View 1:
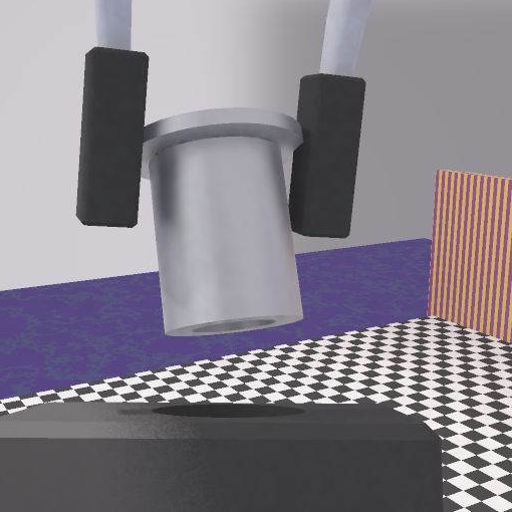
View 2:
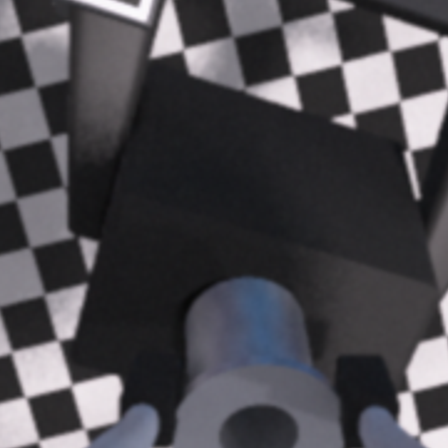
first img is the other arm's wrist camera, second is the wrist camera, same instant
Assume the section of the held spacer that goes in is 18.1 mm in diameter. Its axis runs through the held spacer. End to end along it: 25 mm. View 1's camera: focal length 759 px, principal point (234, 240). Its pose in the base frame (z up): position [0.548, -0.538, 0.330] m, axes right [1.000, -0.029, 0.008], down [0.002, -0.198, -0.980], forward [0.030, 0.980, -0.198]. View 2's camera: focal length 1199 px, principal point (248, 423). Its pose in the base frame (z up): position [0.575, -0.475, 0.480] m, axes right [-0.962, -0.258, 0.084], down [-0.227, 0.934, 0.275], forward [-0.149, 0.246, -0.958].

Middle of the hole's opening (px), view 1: (228, 410)
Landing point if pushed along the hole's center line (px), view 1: (233, 415)
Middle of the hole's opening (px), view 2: (235, 335)
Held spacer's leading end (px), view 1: (234, 326)
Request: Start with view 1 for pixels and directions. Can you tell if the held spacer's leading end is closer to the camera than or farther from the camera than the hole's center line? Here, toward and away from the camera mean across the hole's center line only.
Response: Closer
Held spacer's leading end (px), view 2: (244, 327)
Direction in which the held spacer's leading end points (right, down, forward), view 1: [0.12, 0.97, -0.21]
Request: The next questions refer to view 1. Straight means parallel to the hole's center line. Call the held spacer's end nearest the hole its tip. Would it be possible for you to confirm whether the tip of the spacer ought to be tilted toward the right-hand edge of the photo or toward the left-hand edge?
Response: It ought to be tilted toward the left-hand edge.
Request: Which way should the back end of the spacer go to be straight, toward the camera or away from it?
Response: Toward the camera, by 4°.
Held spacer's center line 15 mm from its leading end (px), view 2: (252, 388)
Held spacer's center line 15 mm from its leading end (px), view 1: (221, 214)
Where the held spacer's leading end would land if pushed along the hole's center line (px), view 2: (245, 292)
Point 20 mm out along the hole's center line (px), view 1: (229, 266)
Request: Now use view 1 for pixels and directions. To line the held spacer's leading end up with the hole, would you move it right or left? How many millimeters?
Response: 1 mm left
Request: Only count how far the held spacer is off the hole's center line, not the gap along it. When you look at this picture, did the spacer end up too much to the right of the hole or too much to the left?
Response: right
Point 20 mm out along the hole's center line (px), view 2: (232, 402)
